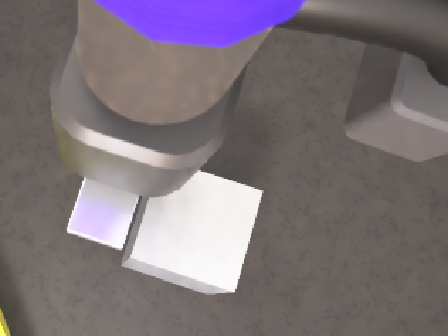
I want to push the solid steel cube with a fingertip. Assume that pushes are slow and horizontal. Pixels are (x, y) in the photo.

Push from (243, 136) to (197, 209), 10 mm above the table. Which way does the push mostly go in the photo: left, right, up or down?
down

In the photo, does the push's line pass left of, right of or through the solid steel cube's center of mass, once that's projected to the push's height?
Through it

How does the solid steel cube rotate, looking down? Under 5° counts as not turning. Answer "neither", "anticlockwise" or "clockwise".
neither
